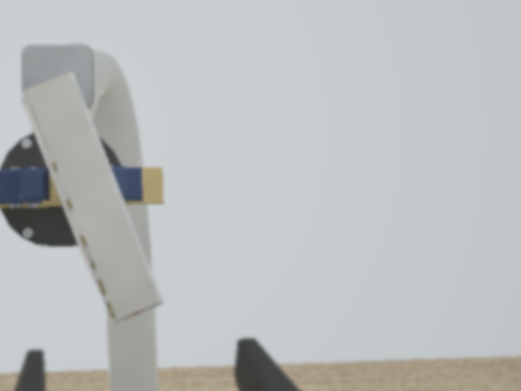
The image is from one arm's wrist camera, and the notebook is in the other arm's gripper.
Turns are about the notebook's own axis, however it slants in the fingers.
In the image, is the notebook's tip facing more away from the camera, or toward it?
Toward
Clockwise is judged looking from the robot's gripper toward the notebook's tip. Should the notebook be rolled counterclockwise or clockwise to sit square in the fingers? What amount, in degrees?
21° counterclockwise
